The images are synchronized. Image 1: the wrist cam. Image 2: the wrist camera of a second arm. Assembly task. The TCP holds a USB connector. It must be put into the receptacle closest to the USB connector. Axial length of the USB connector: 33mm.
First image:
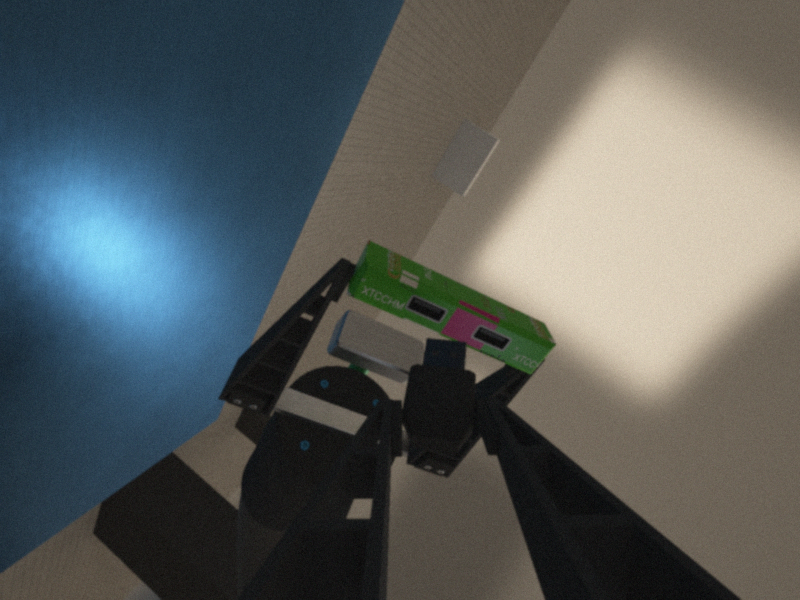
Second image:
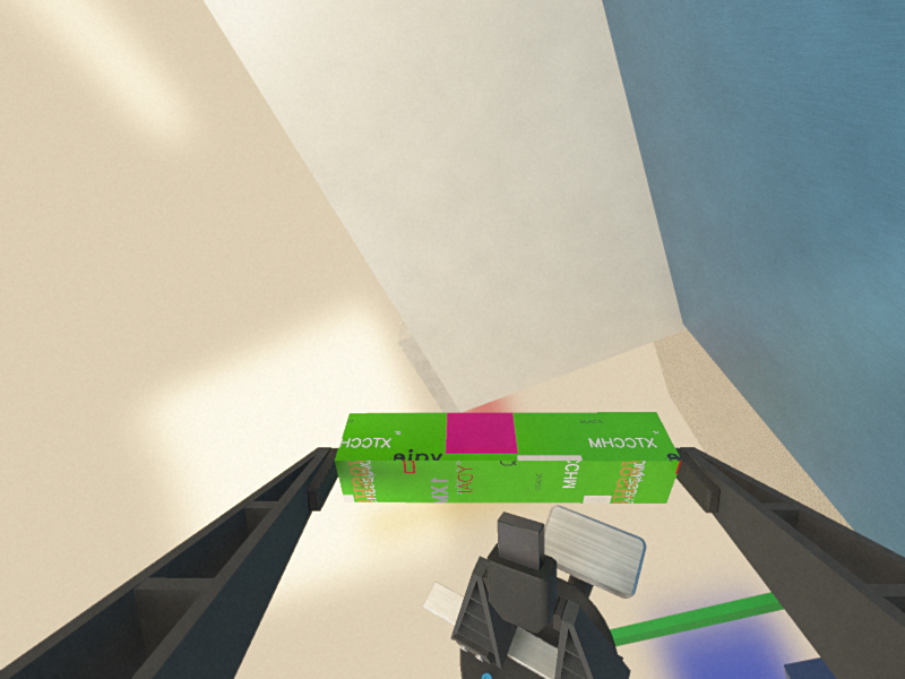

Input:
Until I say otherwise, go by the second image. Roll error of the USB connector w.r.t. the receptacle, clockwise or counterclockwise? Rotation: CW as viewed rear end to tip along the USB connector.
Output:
counterclockwise
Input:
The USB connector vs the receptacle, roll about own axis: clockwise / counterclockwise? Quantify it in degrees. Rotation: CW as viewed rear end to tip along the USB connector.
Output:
28° counterclockwise
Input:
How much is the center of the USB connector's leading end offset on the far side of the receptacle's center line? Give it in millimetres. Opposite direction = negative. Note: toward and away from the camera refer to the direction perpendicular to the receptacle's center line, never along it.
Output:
-1.4
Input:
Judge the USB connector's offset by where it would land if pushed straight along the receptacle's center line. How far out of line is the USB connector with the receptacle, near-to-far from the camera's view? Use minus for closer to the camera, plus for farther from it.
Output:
-1.4 mm
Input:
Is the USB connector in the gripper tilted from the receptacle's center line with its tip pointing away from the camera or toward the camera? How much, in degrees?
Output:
16° away
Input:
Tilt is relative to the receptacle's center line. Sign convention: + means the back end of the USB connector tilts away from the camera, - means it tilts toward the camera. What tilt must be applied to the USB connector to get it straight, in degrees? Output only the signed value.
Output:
+16
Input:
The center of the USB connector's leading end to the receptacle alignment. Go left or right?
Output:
right
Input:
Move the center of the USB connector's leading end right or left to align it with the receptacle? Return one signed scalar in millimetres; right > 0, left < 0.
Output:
5.7
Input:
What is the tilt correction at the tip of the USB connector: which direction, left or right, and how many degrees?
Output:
Right, 6°
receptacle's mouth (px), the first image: (426, 309)
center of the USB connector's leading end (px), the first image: (446, 344)
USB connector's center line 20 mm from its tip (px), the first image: (439, 400)
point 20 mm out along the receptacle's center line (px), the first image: (430, 344)
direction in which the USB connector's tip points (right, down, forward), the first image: [0.17, -0.68, 0.72]
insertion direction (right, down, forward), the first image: [0.00, -0.49, 0.87]
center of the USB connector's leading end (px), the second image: (520, 521)
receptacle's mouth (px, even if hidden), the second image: (547, 481)
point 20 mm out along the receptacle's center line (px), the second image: (541, 530)
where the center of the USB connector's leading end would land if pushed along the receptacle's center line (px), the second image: (524, 481)
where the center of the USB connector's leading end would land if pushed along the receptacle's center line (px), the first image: (441, 316)
